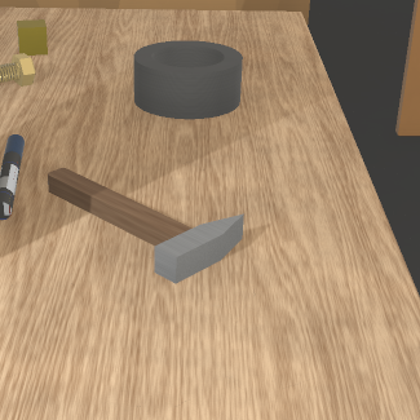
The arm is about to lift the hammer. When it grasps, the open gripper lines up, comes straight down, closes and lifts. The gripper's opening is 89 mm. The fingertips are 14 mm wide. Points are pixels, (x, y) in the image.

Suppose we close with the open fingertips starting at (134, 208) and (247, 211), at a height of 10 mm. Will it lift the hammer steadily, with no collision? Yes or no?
No
